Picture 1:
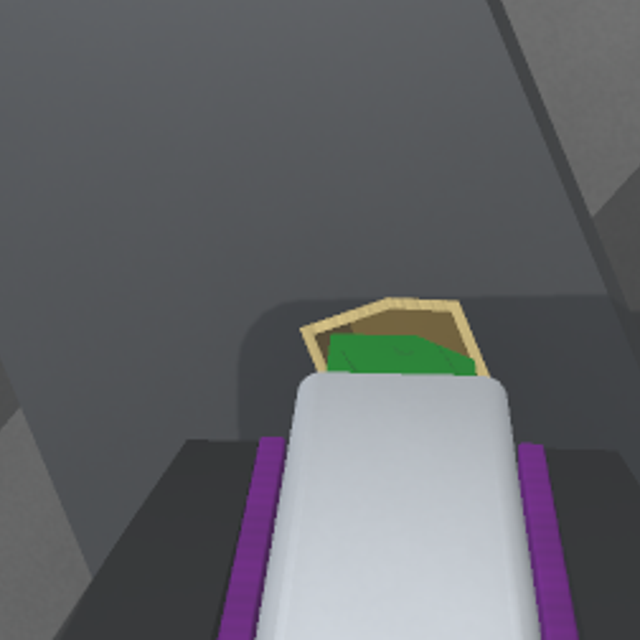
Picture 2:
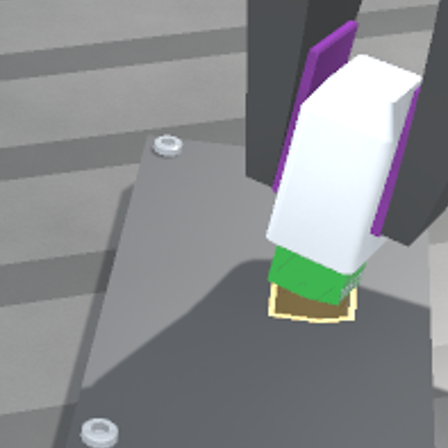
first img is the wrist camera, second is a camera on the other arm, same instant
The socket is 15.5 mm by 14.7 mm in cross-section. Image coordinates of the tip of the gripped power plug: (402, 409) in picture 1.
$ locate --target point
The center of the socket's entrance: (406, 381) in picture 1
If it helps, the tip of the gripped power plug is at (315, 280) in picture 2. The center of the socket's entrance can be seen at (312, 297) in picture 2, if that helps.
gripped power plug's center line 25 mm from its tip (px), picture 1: (398, 633)
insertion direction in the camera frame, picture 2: [0.01, 0.83, 0.56]
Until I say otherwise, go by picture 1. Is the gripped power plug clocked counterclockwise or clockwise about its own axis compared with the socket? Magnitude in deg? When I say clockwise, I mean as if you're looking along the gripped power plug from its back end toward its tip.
clockwise, 23.3°
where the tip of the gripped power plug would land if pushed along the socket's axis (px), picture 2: (312, 297)
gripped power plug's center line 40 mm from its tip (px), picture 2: (366, 108)
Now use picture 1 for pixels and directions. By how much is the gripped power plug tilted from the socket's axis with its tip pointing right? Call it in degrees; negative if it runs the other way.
-4.8
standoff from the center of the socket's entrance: 4 mm
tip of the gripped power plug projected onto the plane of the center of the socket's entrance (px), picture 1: (406, 381)
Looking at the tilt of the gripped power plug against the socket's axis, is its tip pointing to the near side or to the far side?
far side
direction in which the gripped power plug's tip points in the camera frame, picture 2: [-0.08, 0.82, 0.57]
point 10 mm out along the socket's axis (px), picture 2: (319, 256)
